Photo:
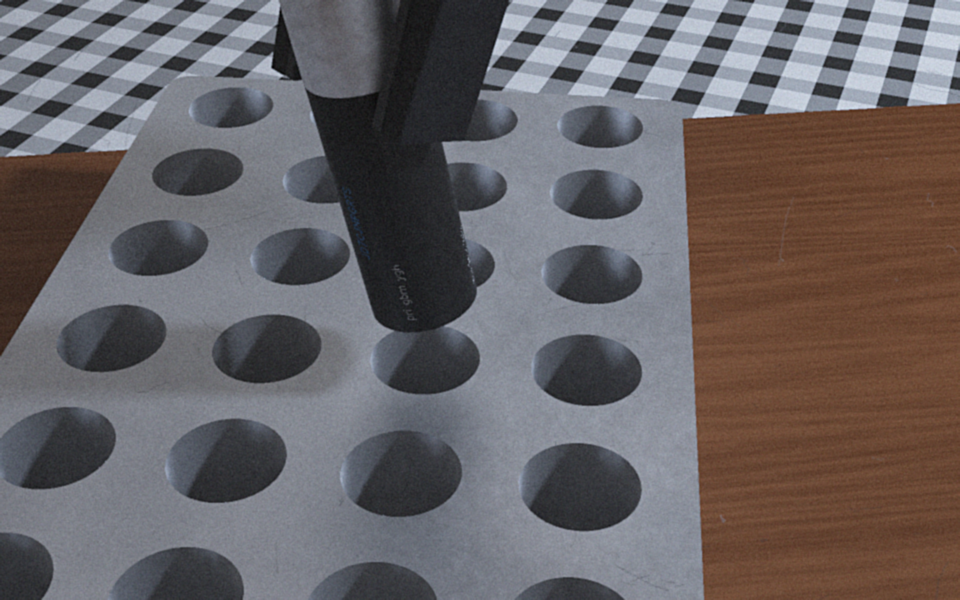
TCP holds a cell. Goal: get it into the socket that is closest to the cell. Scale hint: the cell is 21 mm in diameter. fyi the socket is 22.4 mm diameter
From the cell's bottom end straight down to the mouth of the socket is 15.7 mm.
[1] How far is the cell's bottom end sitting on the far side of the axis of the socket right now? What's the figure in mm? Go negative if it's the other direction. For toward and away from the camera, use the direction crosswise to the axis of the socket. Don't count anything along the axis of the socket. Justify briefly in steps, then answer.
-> Tip at [424, 300], socket at [425, 358]
Gap along the axis ≈ 15.7 mm
Pushed straight in, it lands at [426, 361]
Its miss has a component of 3.1 px nearer to the camera
Scale that way ≈ 3.15 px/mm
Offset = 3.1 / 3.15 = 1.0 mm
Final answer: -1.0

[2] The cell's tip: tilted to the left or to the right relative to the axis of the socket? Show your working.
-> Tip at [424, 300]
50 mm back along its center line: [363, 73]
If it were straight, that would be at [418, 69]
The difference has a component of 54.3 px to the left
At about 5.79 px/mm, that's 54.3 / 5.79 = 9.4 mm
Its rear end leans asin(9.4 / 50) = 11° that way, so its tip points to the right
Final answer: Right

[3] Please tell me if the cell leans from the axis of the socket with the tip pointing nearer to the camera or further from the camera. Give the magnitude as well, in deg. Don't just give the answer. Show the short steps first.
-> If it were straight, the cell would be seen about 53° from end-on
It's seen about 54° from end-on
Its rear end leans 54 - 53 = 1° further from the camera, so its tip points nearer to the camera
Final answer: Nearer, 1°
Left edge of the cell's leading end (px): [372, 309]
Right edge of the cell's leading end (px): [477, 290]
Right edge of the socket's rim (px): [479, 356]
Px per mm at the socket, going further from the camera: 3.1
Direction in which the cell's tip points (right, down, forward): [0.19, 0.79, 0.59]
